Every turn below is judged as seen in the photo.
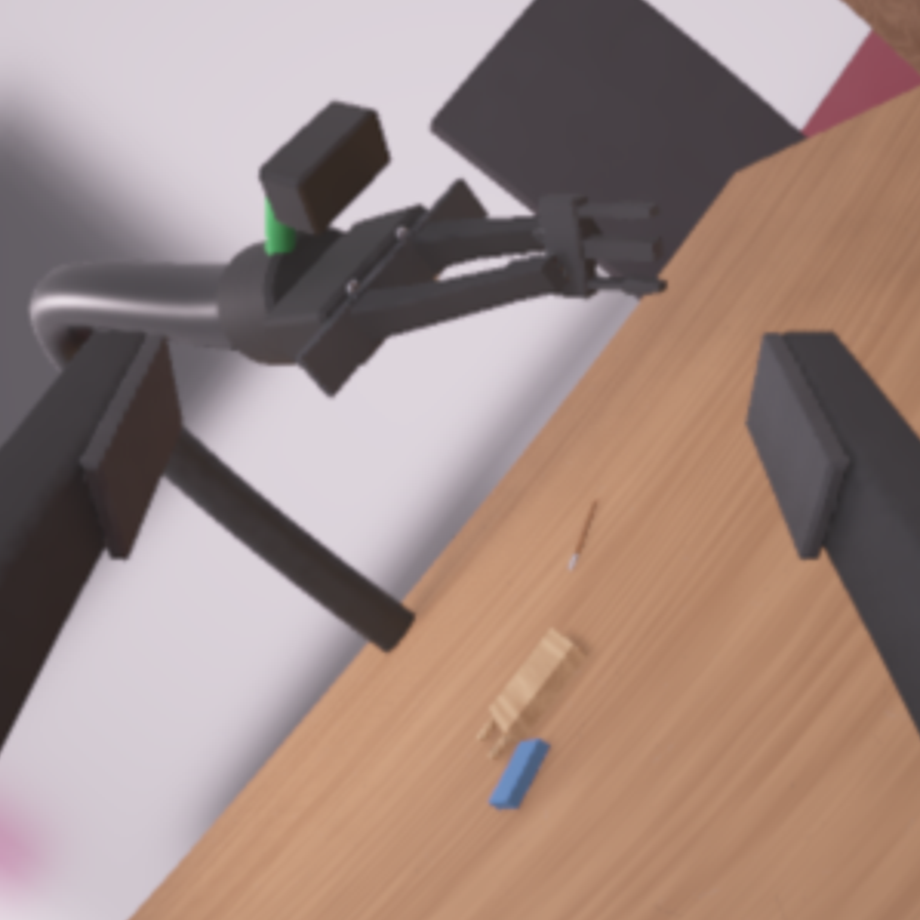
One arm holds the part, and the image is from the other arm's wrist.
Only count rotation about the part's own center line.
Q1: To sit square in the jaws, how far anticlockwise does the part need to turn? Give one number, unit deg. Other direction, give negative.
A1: 23
